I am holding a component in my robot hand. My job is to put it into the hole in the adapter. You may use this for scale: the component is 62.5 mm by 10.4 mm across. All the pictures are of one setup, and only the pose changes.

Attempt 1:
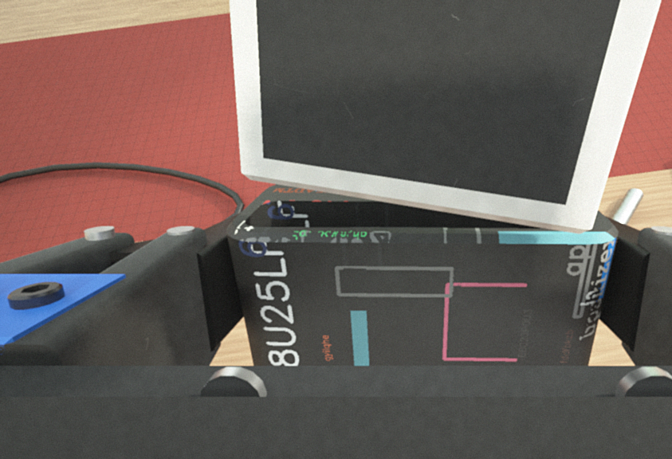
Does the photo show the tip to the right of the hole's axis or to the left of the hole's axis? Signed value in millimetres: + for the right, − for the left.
-0.3
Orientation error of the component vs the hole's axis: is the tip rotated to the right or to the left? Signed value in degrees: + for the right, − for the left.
-6
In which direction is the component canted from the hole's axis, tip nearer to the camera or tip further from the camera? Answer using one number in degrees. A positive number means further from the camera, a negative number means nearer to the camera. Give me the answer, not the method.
0
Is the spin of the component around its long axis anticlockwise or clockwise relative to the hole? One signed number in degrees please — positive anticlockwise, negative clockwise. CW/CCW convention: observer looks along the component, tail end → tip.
-11
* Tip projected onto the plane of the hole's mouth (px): [409, 230]
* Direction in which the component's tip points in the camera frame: [-0.10, 0.91, 0.40]

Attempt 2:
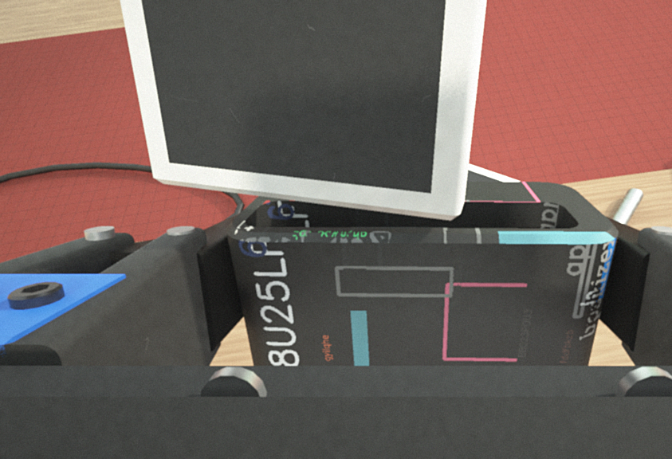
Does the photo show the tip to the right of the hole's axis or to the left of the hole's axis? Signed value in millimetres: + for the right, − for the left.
-21.2
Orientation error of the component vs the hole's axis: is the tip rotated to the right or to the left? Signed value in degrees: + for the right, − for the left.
-3
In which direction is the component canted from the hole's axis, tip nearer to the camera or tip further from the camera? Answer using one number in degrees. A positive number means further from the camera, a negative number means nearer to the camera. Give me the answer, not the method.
-1
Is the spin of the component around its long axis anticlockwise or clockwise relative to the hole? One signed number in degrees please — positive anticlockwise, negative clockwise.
-12
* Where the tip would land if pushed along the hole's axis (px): [308, 218]
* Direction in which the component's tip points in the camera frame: [-0.05, 0.92, 0.38]
